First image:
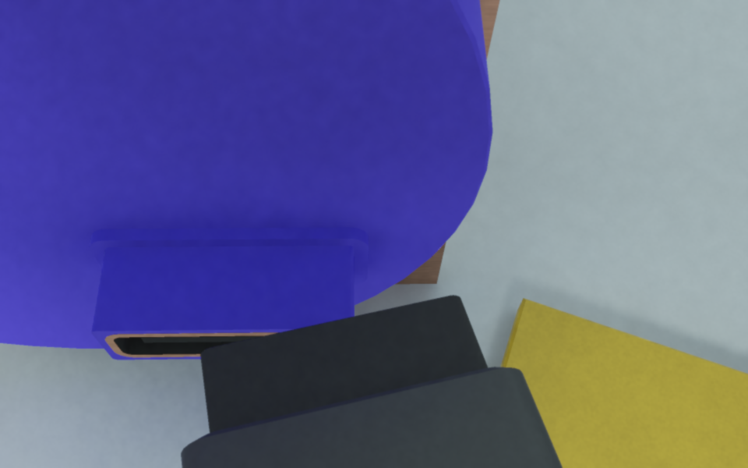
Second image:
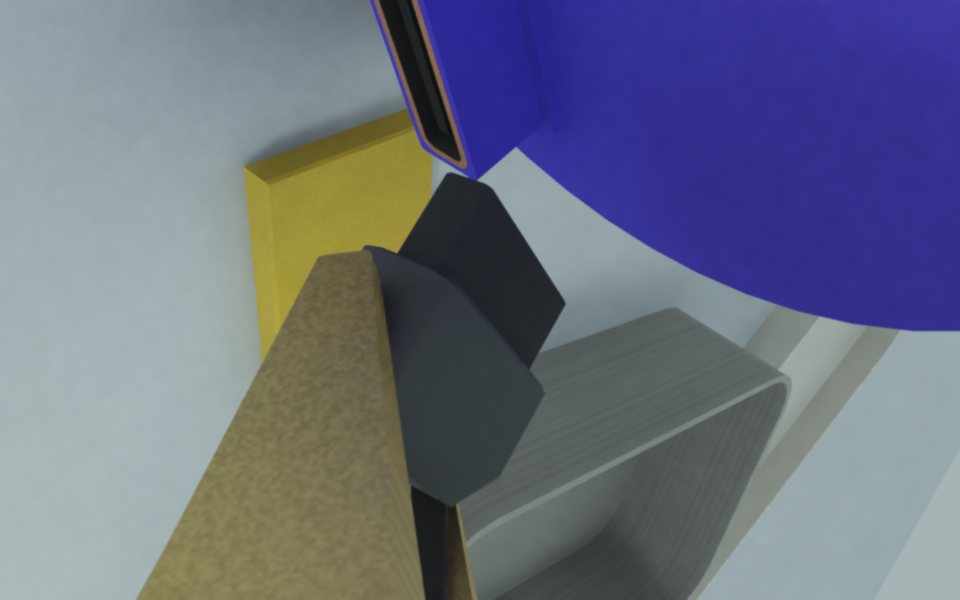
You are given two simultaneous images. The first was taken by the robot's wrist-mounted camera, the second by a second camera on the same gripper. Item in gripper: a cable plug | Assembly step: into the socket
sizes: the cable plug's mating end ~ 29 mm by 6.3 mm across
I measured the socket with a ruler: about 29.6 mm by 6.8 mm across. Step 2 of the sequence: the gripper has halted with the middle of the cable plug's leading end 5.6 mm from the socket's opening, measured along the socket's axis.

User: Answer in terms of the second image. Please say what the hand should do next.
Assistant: Tilt the cable plug's tail end 17.1° toward the top of the picture, pivoting on its leading end. Shift the cable plug 23.0 mm toward the top of the picture and 1.2 mm to the far side. Then slide it straight in.
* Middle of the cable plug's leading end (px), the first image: [334, 335]
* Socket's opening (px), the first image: [228, 344]
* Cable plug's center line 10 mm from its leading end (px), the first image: [354, 415]
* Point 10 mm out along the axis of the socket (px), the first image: [223, 418]
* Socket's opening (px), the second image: [416, 63]
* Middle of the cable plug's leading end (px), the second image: [512, 243]
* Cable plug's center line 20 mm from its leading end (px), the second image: [425, 391]
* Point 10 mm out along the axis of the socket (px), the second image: [352, 114]
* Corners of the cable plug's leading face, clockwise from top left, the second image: [443, 168], [491, 184], [569, 305], [528, 289]
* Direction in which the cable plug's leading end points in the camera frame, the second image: [0.49, -0.84, 0.23]
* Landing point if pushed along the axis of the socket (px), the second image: [544, 213]
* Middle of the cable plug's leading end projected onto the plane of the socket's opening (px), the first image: [334, 289]
